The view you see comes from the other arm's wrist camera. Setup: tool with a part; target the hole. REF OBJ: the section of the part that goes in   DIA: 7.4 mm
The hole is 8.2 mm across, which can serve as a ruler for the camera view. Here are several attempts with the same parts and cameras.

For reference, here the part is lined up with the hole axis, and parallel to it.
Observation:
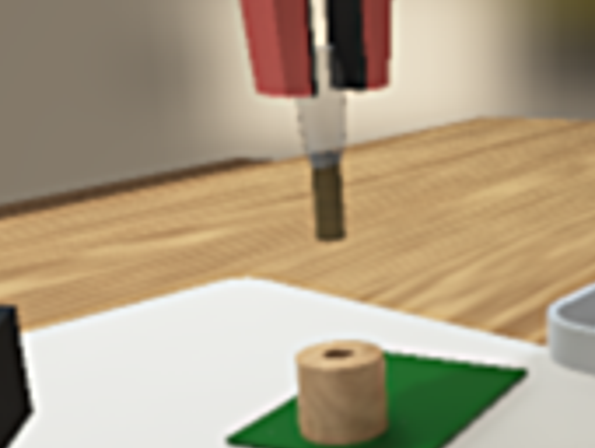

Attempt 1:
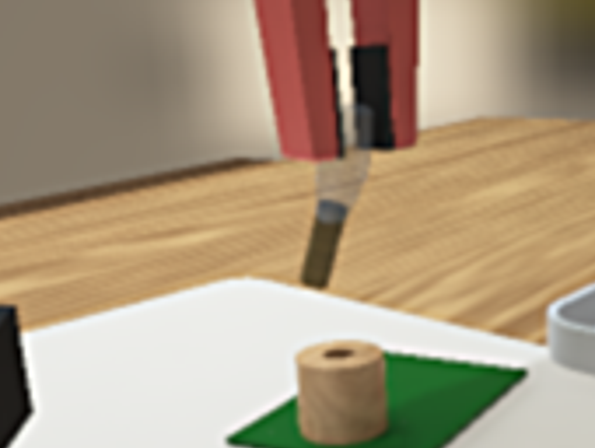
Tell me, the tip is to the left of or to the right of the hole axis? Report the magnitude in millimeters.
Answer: 5.0 mm left

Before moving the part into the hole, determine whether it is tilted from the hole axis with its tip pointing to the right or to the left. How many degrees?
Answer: 16° left

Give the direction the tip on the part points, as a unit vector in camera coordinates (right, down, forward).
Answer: [-0.29, 0.86, 0.43]

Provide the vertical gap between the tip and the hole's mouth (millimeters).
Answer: 19.2
